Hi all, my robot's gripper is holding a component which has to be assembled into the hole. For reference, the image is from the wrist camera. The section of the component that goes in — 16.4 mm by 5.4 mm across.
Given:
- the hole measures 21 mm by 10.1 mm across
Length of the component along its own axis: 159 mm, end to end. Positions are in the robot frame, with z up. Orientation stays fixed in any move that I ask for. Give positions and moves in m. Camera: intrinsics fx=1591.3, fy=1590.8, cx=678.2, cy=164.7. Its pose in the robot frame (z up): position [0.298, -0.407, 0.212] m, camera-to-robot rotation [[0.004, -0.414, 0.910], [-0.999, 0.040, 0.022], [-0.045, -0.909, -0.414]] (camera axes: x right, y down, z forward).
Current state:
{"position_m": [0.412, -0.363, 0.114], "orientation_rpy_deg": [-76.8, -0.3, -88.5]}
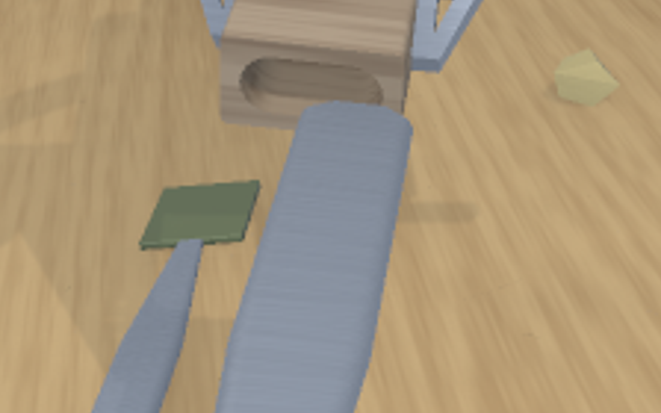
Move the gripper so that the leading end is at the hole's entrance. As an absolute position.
[0.415, -0.356, 0.117]
